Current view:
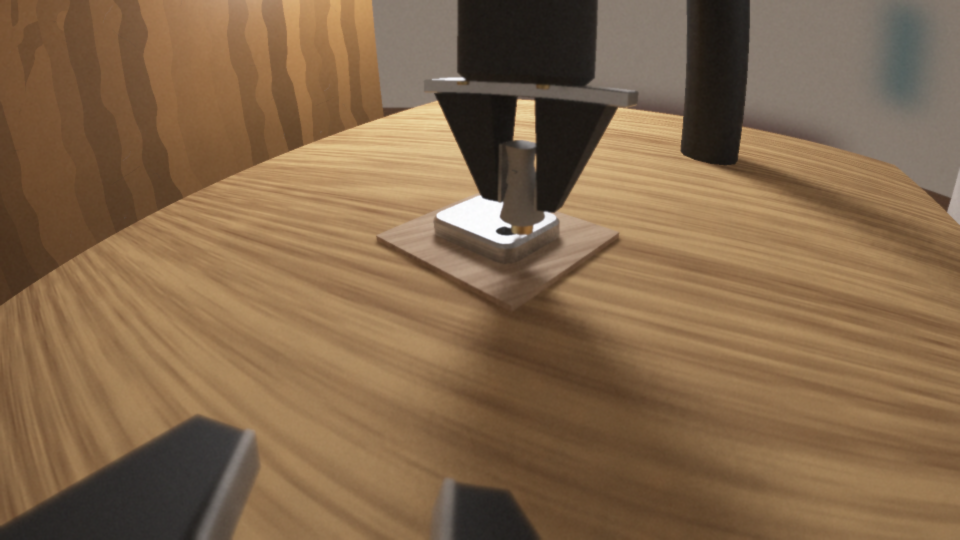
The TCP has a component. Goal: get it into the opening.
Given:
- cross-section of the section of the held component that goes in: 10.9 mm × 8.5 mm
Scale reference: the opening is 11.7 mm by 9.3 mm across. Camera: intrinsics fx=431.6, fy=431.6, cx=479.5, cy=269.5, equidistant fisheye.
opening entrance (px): (507, 230)
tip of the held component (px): (522, 230)
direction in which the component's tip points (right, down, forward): [0.05, 0.83, 0.55]
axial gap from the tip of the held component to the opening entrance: 3.1 mm
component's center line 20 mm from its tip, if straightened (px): (521, 190)
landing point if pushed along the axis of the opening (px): (522, 236)
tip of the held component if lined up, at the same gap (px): (507, 224)
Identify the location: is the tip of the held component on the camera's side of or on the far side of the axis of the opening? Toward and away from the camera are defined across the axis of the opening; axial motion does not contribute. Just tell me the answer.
camera's side
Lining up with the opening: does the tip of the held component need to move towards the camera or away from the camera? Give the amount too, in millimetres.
6.1 mm away
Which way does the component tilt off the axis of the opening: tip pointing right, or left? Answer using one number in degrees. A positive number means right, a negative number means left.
0
